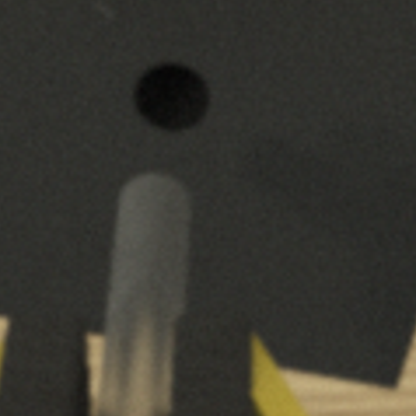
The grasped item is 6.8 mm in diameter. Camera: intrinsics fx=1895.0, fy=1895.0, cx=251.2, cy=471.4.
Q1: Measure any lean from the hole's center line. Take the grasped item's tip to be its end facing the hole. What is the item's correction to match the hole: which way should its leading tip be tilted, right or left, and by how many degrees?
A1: Right, 2 degrees
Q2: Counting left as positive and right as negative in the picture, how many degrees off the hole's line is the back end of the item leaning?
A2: -2°
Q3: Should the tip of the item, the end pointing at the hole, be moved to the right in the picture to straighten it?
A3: Yes
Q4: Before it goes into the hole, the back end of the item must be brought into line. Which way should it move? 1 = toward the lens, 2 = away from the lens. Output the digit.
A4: 2
